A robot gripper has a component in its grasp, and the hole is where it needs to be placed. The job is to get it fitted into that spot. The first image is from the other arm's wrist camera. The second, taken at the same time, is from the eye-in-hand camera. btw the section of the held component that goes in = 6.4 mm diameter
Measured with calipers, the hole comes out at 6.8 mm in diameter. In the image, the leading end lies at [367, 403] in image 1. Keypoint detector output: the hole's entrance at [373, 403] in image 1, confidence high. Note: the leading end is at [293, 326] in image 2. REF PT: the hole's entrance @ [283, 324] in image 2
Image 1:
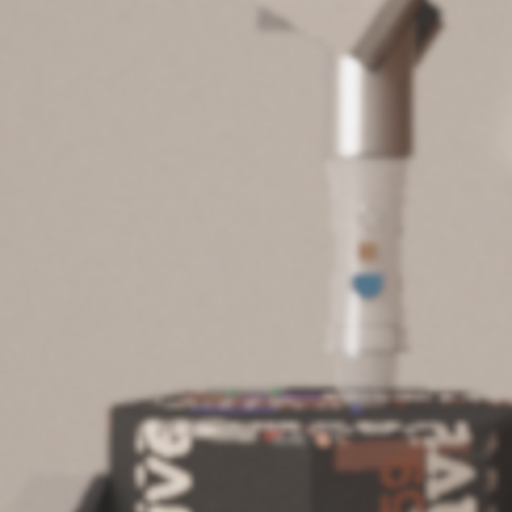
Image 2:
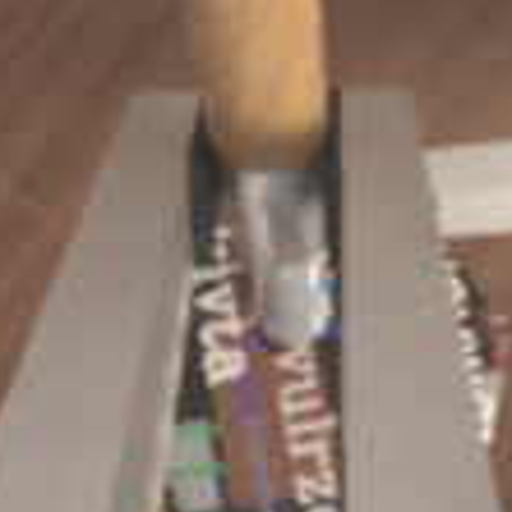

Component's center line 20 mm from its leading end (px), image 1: [368, 218]
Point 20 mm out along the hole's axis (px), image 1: [373, 220]
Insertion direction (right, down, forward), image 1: [0.00, 1.00, -0.04]
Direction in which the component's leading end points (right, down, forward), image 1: [0.00, 1.00, -0.05]
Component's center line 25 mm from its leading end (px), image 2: [281, 237]
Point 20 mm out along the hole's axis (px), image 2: [275, 254]
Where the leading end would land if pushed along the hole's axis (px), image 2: [293, 327]
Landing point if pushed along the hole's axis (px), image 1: [367, 404]
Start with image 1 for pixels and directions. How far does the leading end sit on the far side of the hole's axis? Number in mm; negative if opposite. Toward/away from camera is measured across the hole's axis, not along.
-1
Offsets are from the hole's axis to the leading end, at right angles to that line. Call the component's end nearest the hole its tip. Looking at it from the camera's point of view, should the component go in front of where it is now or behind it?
behind
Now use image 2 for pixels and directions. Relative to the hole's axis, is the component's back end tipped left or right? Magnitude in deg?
1° left
